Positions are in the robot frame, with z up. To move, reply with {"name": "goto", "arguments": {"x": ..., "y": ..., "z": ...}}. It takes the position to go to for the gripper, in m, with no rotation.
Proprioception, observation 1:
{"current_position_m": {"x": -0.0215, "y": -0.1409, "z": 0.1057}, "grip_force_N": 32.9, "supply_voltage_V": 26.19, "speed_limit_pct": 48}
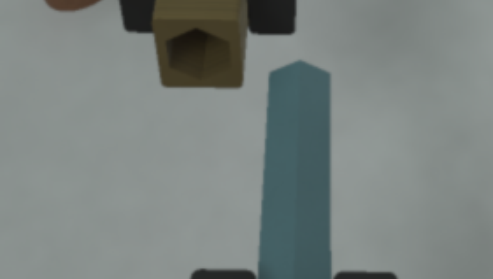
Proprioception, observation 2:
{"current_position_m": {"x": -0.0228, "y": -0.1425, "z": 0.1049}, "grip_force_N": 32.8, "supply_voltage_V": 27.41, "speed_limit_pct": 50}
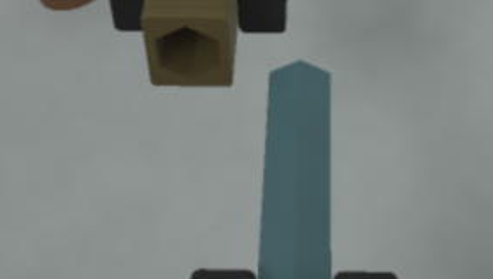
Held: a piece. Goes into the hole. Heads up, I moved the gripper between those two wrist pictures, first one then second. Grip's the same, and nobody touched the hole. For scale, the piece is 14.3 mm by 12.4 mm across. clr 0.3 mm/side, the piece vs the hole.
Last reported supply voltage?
27.41 V
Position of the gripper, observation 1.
{"x": -0.0215, "y": -0.1409, "z": 0.1057}
